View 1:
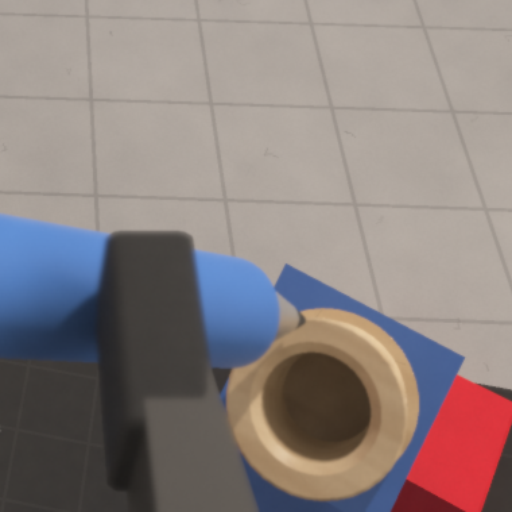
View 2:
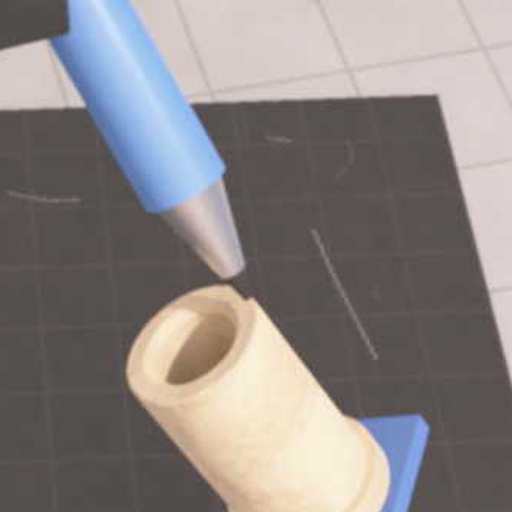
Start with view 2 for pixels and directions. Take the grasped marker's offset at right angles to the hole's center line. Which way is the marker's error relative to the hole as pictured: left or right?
Right

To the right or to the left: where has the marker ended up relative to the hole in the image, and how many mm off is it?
To the right, 12.2 mm

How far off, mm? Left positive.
-12.2 mm

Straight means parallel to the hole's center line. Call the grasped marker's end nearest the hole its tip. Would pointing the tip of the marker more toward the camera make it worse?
Yes

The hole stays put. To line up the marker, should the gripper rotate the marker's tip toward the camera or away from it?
Rotate the tip 20° away from the camera.

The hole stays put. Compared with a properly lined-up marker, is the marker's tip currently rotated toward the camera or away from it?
The tip is rotated 20° toward the camera.
